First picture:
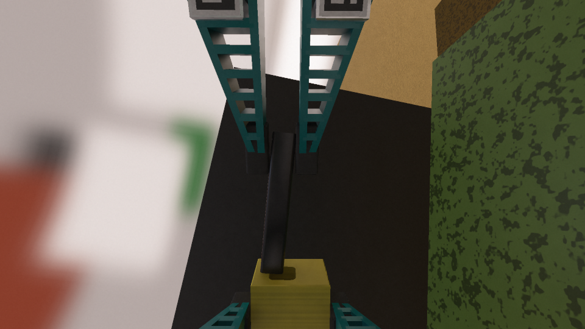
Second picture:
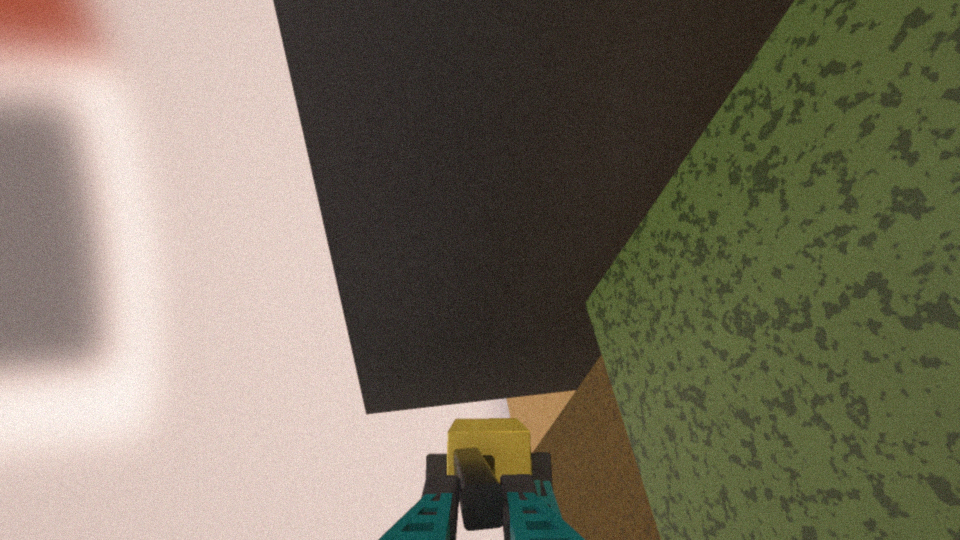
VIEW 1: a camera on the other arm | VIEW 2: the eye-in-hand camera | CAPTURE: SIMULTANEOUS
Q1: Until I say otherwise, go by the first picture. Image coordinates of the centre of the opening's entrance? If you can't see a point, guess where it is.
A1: (282,273)

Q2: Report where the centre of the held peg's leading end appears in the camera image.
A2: (271,268)

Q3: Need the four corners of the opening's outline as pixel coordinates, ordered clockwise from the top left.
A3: (270,266), (295,266), (295,280), (268,280)

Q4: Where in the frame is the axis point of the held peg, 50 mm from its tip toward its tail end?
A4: (281,160)

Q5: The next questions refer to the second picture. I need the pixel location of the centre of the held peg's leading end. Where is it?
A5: (466,462)

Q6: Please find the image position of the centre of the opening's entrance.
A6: (480,471)

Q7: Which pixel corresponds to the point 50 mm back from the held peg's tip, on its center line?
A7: (478,494)

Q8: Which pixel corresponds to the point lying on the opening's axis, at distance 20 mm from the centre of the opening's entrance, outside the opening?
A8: (480,482)

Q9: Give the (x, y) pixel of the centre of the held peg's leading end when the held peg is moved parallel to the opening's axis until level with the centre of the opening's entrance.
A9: (467,462)

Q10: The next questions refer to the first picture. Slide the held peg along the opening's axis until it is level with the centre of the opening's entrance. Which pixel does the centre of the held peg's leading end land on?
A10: (271,269)

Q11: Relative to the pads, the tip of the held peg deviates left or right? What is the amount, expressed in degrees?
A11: Left, 5 deg

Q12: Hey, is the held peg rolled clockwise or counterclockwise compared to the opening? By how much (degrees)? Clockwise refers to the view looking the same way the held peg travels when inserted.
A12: Counterclockwise, 3 deg

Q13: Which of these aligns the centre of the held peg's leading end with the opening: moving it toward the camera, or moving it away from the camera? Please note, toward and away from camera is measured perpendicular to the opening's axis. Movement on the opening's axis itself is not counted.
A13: Toward

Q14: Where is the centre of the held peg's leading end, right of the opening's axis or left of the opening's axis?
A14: Left

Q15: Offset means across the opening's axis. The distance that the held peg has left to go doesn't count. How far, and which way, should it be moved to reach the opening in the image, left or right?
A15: 4.9 mm right

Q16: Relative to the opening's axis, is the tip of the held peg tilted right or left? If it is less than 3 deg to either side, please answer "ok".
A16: Left

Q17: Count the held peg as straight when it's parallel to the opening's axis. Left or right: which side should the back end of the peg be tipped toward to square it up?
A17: Left

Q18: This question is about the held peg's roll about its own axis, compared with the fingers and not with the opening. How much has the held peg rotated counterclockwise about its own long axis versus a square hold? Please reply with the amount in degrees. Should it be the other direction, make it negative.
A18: 3
